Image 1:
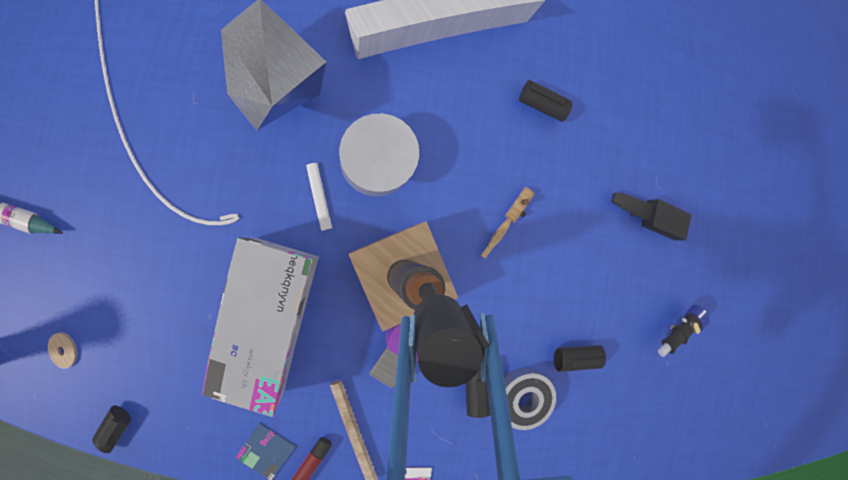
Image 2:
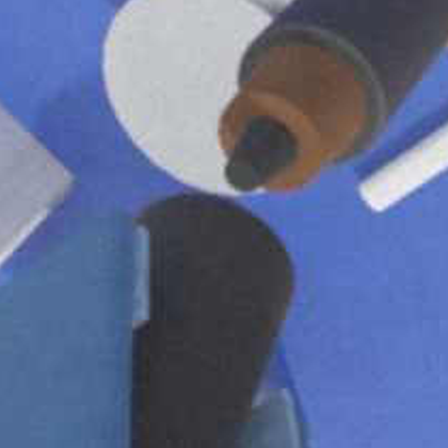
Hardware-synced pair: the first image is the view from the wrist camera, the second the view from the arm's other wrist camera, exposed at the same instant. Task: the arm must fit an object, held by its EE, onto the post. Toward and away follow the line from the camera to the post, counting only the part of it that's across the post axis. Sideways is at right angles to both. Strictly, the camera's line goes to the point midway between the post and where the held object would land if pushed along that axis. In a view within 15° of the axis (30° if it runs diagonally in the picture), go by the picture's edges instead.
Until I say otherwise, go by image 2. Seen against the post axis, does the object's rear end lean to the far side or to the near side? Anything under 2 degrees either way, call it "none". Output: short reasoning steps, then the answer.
Leading end at [208, 267]
20 mm back along its center line: [147, 394]
If it were straight, that would be at [112, 386]
The difference has a component of 14.1 px to the near side
At about 7.02 px/mm, that's 14.1 / 7.02 = 2.0 mm
Its rear end leans asin(2.0 / 20) = 6° that way, so its leading end points to the far side
Final answer: Near side
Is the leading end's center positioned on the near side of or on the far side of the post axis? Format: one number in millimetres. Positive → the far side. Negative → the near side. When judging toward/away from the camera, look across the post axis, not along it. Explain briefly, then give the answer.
Leading end at [208, 267], post at [241, 176]
Gap along the axis ≈ 21.1 mm
Pushed straight on, it lands at [289, 166]
Its miss has a component of 38.1 px to the near side
Scale that way ≈ 6.59 px/mm
Offset = 38.1 / 6.59 = 5.8 mm
Final answer: -5.8
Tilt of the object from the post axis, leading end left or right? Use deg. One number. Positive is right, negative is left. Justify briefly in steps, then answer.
Leading end at [208, 267]
20 mm back along its center line: [147, 394]
If it were straight, that would be at [112, 386]
The difference has a component of 31.8 px right
At about 10.95 px/mm, that's 31.8 / 10.95 = 2.9 mm
Its rear end leans asin(2.9 / 20) = 8° that way, so its leading end points left
Final answer: -8
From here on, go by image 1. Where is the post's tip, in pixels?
[430, 293]
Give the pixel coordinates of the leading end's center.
[438, 319]
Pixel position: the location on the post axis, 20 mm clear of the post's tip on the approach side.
[440, 300]
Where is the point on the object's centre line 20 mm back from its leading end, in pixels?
[444, 338]
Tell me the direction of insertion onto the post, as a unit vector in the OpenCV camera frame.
[-0.16, 0.00, 0.99]
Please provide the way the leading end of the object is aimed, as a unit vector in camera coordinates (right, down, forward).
[-0.06, -0.15, 0.99]
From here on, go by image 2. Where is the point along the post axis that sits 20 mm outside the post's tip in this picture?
[162, 269]
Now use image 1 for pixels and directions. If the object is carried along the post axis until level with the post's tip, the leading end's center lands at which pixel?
[428, 310]
